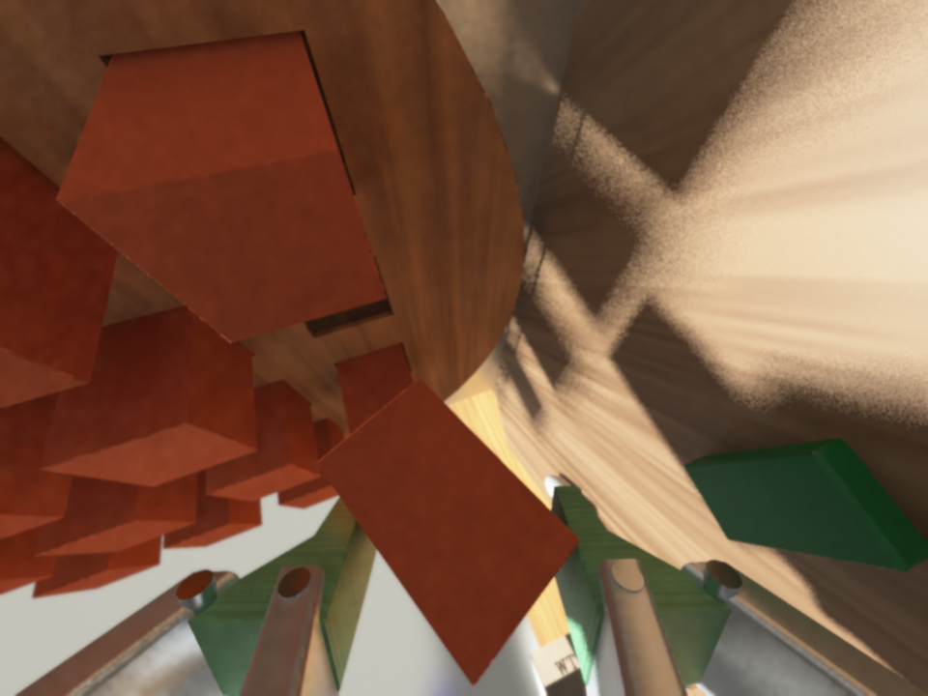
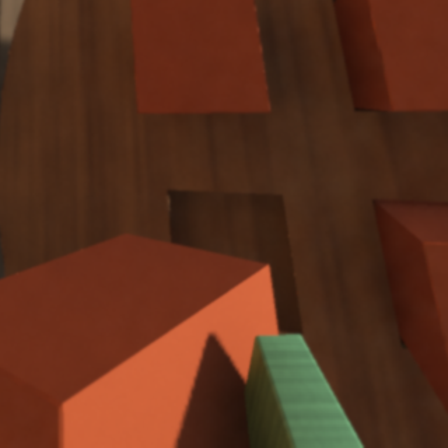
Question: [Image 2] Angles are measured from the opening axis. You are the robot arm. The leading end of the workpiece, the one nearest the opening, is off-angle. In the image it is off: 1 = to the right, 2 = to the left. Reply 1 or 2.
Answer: 1
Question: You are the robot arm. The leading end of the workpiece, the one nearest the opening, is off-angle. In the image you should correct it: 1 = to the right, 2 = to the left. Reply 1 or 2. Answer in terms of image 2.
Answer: 2
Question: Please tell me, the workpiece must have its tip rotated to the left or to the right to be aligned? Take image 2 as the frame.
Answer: To the left.
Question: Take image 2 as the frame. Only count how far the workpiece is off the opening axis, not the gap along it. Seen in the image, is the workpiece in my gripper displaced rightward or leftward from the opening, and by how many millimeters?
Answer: Leftward, 2.4 mm
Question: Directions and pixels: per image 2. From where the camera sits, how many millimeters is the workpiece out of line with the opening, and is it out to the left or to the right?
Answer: 2.4 mm, to the left
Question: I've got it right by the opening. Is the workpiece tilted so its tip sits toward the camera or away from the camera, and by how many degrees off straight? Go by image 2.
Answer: Tip toward the camera, 8°
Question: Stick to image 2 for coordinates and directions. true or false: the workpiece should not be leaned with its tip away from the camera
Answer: false
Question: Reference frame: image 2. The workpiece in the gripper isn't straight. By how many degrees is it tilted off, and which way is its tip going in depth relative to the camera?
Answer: 8°, tip toward the camera
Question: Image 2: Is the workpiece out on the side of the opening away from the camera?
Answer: Yes
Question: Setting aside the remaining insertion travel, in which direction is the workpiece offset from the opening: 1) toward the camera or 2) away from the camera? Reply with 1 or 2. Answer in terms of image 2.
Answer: 2
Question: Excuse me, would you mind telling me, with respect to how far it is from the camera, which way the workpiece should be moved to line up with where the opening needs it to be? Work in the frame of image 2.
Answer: Nearer the camera
